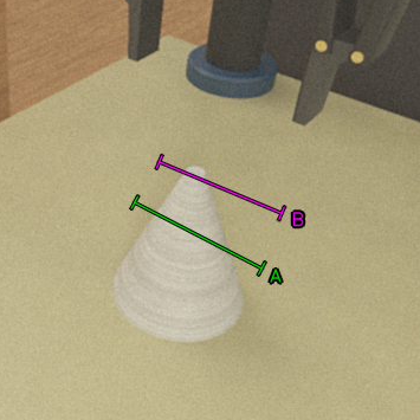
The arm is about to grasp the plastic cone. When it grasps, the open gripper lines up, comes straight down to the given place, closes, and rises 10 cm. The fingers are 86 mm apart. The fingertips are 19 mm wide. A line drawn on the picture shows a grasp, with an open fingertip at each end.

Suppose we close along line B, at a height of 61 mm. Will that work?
No
